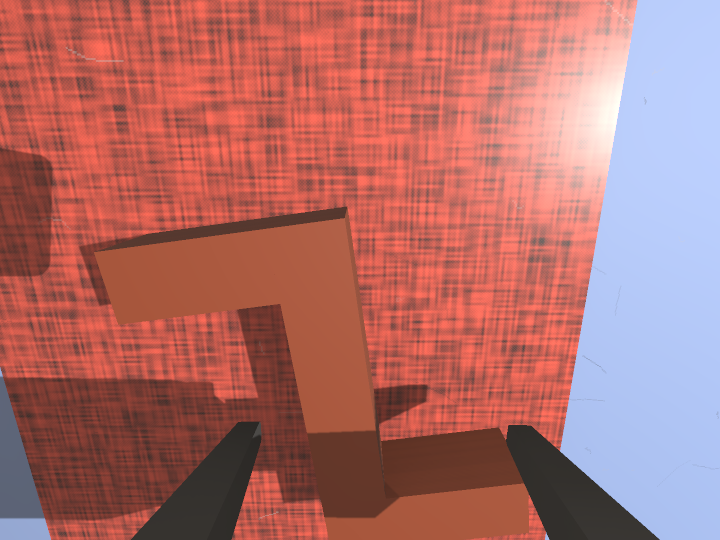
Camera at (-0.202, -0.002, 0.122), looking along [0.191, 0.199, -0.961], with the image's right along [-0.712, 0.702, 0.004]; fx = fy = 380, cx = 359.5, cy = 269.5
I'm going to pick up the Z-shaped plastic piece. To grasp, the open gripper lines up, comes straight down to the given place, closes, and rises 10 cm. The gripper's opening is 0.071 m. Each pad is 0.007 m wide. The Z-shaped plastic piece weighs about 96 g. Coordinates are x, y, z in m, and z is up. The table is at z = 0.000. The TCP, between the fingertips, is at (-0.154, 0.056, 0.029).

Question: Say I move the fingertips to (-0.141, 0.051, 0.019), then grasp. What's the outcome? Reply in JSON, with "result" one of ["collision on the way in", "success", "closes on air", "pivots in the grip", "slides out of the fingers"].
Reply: {"result": "success"}

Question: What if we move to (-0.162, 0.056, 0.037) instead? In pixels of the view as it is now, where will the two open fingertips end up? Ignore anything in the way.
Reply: (272, 429) and (539, 433)

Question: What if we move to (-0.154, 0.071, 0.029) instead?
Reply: (299, 460) and (538, 463)

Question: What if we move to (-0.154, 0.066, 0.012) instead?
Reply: (295, 413) and (506, 415)

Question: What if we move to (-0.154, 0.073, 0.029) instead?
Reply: (303, 463) and (541, 466)
